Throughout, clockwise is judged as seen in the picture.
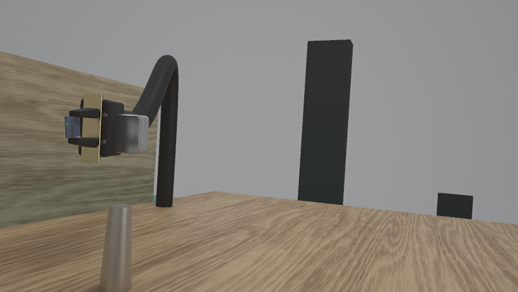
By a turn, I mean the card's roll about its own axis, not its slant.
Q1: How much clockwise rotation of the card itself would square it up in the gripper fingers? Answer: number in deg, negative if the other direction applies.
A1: +6
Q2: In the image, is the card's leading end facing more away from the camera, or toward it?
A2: Toward
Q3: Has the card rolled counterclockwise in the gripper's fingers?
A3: Yes
